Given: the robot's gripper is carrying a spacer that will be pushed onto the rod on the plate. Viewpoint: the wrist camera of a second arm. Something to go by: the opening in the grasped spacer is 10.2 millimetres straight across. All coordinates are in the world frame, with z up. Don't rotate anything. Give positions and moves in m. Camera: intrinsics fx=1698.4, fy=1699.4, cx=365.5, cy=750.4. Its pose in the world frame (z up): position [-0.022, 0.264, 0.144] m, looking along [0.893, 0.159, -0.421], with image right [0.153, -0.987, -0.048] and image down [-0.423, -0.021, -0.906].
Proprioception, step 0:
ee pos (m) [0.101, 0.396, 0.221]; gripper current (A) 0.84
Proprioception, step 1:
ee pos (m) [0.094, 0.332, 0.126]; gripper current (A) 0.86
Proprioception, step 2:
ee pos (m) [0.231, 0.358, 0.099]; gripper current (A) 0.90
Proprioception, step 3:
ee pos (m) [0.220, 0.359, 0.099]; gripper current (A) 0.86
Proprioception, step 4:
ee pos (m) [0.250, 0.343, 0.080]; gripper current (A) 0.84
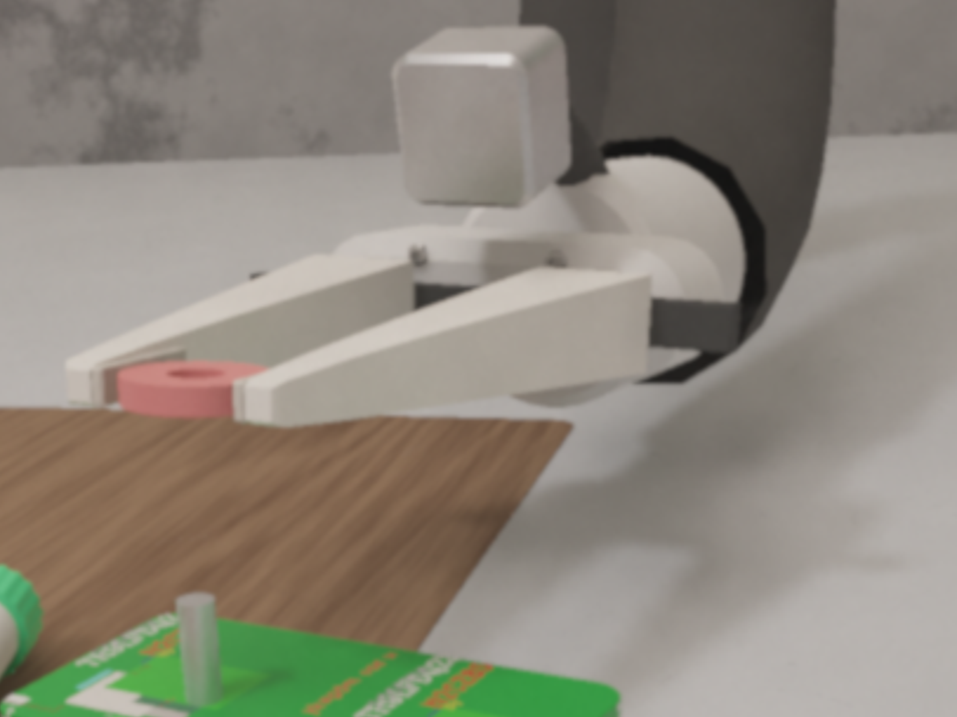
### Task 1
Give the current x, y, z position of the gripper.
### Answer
[0.250, 0.343, 0.080]

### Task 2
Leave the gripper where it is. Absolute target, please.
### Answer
[0.250, 0.343, 0.080]

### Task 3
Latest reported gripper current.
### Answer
0.84 A
